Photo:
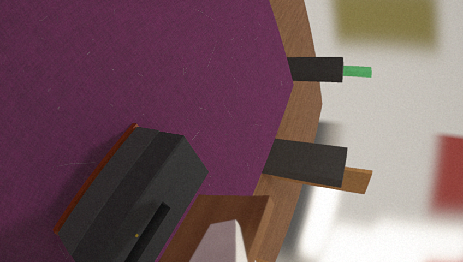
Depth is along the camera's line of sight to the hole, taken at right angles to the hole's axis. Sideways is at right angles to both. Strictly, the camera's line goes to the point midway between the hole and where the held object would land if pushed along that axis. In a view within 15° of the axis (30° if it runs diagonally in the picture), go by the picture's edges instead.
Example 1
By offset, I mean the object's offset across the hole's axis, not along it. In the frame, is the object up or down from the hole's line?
It's up from the line in the frame.
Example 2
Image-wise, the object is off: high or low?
High
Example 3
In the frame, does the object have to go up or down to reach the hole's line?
It has to go down in the frame.
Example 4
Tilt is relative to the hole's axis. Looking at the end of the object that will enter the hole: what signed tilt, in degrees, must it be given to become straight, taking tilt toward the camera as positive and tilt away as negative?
11.4°
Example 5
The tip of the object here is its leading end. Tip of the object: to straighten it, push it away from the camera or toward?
Toward
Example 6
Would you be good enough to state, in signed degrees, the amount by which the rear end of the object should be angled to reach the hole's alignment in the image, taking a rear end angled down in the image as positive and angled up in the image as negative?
+9.4°
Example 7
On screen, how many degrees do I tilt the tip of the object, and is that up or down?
9.4°, up
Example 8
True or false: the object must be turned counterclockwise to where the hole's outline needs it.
True
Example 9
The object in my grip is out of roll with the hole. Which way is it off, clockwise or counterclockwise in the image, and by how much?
Clockwise, by 8.8°.
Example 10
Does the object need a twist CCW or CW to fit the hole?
It needs an 8.8° twist CCW.
